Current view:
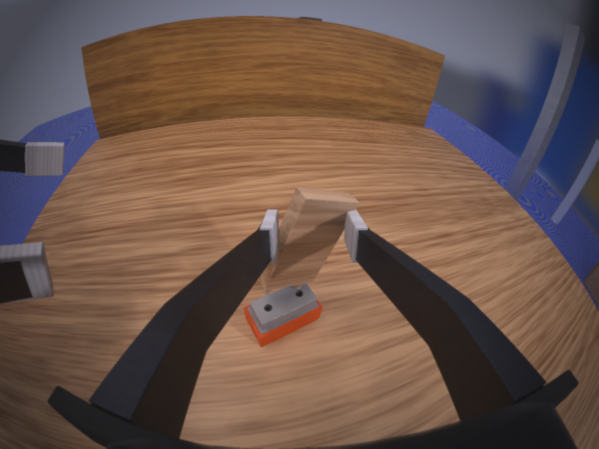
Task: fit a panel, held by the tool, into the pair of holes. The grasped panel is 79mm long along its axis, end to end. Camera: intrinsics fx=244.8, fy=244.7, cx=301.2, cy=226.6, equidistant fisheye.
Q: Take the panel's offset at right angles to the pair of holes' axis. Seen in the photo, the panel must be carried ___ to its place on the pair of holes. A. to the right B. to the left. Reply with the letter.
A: A
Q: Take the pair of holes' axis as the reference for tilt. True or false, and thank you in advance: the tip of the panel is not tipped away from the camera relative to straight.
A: True
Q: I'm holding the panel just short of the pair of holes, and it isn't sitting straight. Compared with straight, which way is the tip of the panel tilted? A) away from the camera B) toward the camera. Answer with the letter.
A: B
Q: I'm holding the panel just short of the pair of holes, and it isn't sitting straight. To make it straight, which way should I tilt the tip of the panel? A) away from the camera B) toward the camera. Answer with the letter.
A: A
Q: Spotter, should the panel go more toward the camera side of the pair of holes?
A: Yes
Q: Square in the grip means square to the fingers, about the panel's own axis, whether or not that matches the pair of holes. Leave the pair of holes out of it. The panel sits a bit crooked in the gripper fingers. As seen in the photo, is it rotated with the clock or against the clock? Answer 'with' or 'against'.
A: against
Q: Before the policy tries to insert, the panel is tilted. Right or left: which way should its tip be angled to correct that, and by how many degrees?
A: Right, 15.9 degrees
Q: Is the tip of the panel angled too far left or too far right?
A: Too far left
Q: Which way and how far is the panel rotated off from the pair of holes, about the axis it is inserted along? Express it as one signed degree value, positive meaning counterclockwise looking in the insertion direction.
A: -3.4°
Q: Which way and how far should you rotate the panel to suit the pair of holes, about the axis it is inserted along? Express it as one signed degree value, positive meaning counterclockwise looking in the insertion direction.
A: +3.4°
